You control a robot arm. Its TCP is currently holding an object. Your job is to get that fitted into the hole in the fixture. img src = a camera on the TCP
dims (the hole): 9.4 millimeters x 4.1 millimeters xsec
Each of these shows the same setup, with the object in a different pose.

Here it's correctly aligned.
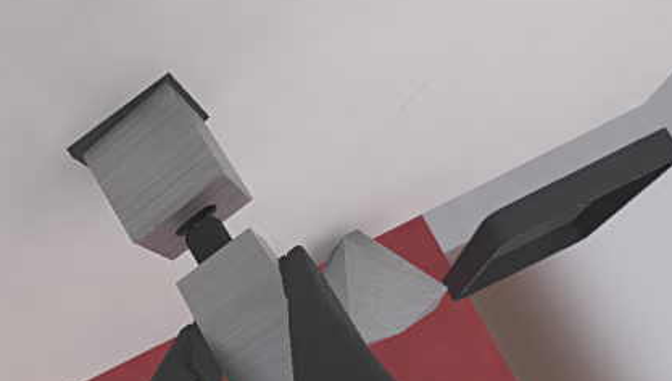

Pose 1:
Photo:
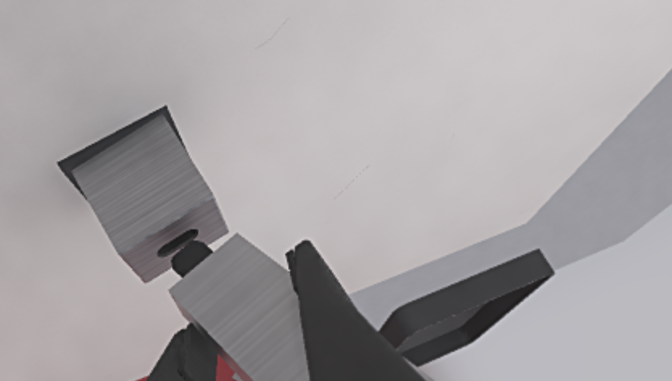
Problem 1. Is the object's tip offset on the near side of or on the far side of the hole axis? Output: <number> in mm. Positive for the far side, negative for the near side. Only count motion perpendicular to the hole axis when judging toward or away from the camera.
0
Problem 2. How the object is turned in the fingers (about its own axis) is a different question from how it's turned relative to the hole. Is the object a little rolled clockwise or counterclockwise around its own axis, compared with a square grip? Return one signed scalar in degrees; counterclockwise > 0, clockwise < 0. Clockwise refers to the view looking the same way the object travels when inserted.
-18
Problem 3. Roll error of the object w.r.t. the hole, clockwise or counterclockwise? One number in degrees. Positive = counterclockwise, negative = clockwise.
-6
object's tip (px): [184, 252]
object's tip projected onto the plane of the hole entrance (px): [178, 242]

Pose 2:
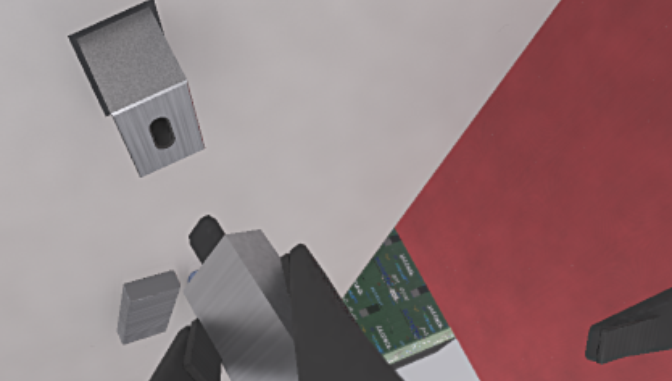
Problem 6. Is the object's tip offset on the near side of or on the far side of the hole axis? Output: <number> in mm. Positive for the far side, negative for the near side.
-5
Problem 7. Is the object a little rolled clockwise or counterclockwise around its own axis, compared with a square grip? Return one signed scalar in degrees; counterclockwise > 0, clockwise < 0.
32
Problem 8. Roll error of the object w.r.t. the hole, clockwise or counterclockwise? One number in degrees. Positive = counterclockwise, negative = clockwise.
-40
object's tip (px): [199, 226]
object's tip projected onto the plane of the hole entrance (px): [149, 123]

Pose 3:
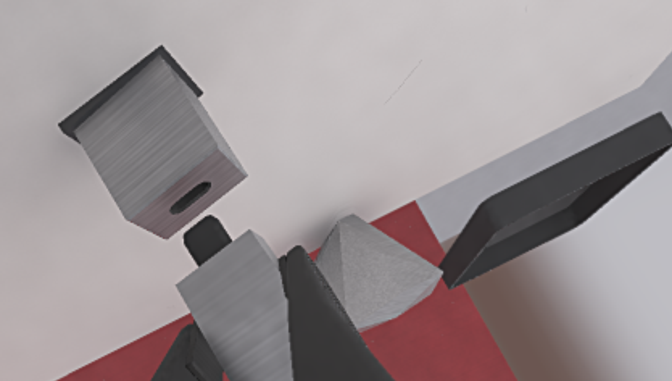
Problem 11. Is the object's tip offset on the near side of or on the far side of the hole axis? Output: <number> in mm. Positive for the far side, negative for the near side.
1
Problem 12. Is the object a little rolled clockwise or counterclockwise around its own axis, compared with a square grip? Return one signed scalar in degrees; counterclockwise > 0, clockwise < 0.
0
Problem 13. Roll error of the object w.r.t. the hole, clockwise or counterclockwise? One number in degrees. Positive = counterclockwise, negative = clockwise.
0
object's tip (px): [197, 225]
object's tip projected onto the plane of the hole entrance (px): [184, 205]

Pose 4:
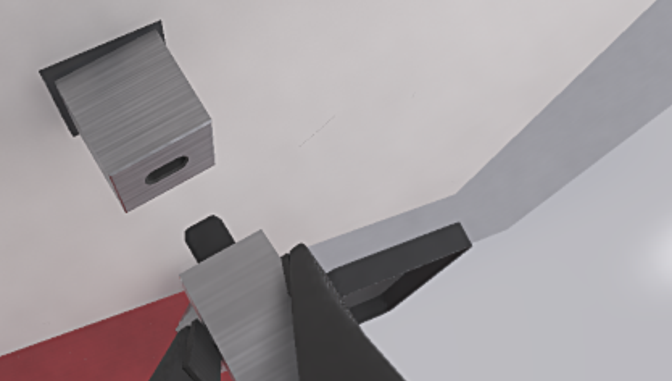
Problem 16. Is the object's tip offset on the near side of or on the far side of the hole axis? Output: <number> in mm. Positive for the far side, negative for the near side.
0
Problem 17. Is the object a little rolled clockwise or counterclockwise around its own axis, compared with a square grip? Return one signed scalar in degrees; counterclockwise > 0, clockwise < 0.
-20
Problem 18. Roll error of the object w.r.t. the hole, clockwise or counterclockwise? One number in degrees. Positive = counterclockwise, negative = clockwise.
0
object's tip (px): [199, 224]
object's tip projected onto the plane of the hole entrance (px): [167, 170]

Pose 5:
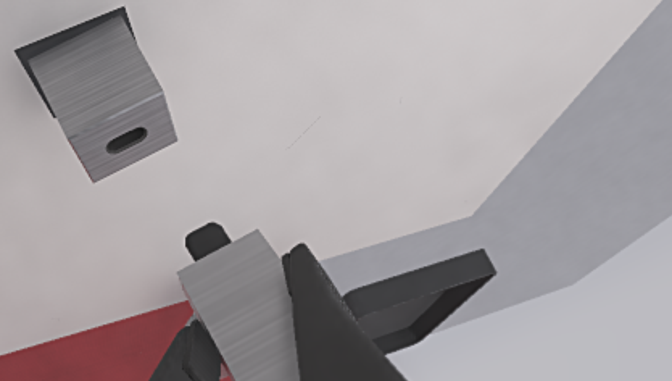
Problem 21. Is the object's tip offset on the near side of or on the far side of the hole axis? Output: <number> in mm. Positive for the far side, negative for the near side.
-2
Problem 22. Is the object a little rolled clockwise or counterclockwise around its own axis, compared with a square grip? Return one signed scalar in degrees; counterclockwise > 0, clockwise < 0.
-21
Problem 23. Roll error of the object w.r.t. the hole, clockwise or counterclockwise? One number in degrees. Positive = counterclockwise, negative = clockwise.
-2
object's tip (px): [200, 231]
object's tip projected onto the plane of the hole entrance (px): [143, 126]

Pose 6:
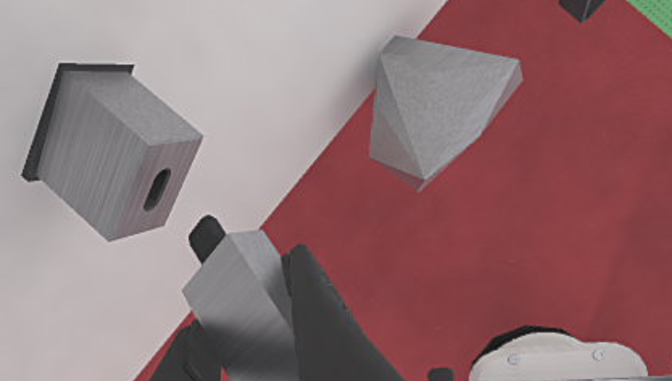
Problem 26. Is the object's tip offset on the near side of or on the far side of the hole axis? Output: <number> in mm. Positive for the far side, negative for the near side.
4
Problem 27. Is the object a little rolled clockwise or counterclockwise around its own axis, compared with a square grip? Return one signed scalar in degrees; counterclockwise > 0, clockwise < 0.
28
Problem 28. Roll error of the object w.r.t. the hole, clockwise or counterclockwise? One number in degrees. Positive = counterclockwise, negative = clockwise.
1
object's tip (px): [199, 226]
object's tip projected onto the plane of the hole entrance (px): [165, 196]

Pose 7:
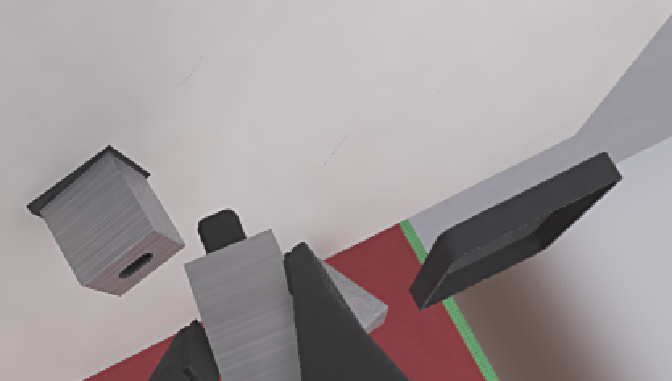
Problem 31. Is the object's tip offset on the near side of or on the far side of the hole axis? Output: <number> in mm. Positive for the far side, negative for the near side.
-24
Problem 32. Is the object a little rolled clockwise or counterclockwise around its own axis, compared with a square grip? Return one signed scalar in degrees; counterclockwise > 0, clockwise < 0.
-15
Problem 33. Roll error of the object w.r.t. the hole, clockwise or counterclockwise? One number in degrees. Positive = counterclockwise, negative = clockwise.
-15
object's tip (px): [215, 216]
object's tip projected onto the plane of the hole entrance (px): [189, 176]
